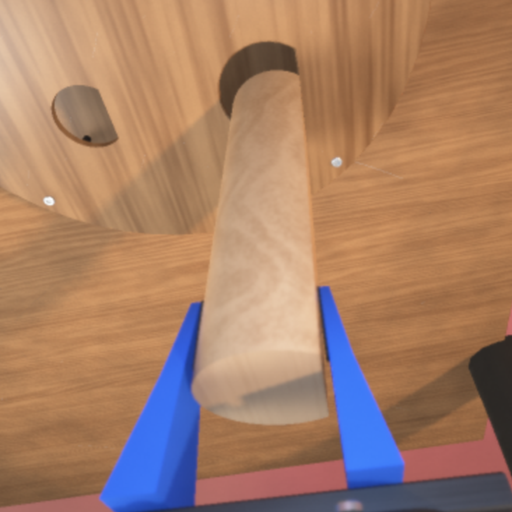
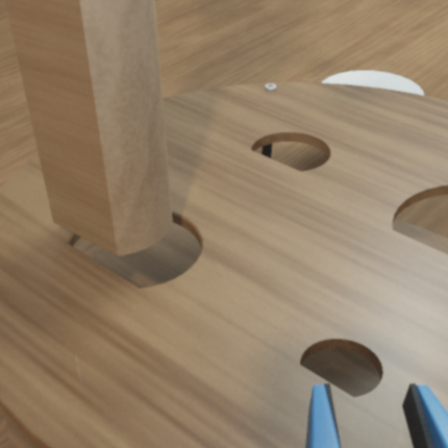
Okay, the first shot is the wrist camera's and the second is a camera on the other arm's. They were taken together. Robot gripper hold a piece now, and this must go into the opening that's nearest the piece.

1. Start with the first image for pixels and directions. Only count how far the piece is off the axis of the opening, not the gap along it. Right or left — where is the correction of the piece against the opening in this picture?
Left

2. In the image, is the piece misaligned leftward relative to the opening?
No

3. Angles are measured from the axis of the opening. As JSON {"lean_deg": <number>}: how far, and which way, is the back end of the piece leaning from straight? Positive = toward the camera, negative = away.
{"lean_deg": -5}

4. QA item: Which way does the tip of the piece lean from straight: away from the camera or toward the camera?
The tip leans 5° toward the camera.

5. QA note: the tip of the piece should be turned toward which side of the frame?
Left

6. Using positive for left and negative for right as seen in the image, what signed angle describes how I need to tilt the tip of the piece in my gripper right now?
2°

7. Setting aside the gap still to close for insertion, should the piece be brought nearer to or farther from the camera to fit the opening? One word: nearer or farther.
nearer
